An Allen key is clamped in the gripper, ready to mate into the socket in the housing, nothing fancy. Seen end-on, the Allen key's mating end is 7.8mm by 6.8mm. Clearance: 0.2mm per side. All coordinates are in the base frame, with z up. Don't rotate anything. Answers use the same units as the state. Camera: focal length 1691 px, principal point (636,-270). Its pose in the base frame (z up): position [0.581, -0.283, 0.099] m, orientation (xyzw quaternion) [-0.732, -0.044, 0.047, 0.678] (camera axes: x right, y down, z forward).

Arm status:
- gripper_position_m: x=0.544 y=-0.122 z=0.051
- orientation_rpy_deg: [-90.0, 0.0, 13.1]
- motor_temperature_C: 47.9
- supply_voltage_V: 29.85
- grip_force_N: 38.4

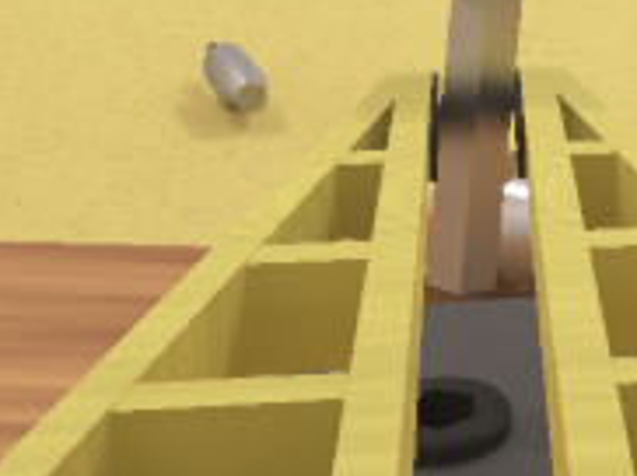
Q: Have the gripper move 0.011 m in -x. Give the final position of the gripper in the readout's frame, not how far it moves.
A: x=0.533 y=-0.122 z=0.051
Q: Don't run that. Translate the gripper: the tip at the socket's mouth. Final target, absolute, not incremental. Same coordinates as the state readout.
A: x=0.543 y=-0.129 z=0.042
